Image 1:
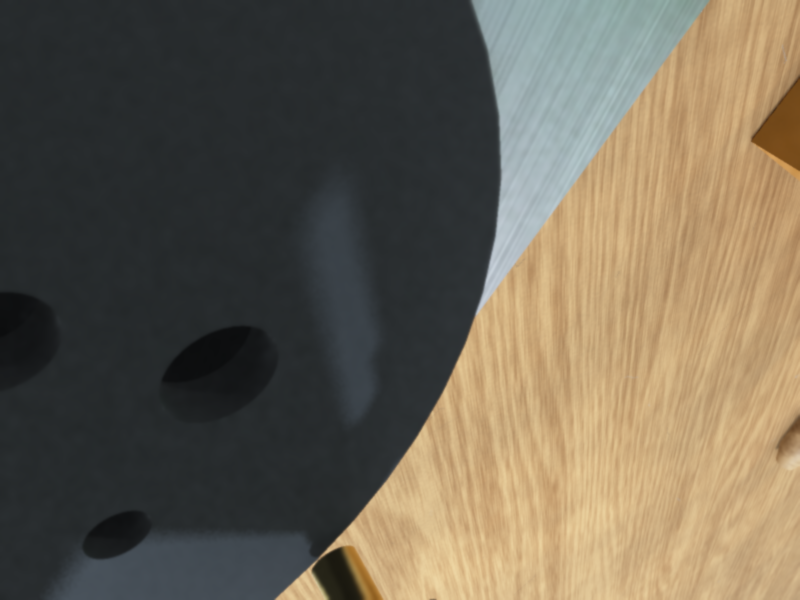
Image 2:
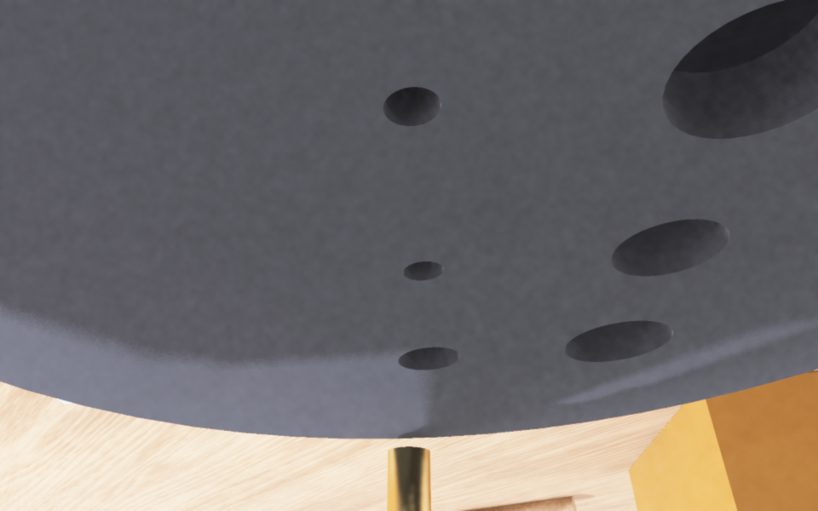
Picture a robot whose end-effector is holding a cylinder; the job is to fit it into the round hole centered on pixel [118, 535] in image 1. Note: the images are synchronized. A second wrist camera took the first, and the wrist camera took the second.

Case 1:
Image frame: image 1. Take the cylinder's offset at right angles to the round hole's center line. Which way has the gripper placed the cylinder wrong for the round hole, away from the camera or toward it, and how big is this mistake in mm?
Away from the camera, 27.6 mm.
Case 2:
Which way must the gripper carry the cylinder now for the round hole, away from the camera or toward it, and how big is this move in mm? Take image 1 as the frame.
Toward the camera, 27.6 mm.
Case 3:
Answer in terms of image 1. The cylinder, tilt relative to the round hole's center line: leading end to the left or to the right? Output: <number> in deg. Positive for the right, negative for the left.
3.4
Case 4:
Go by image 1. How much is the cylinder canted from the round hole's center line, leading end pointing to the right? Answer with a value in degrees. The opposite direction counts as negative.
3.4
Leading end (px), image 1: (333, 561)
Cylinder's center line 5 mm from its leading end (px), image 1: (350, 593)
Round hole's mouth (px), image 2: (429, 359)
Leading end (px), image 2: (409, 451)
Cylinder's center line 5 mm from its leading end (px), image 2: (409, 485)
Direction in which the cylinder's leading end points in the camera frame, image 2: [0.00, -0.87, 0.49]
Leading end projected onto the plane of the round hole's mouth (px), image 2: (408, 437)
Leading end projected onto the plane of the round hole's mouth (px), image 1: (325, 548)
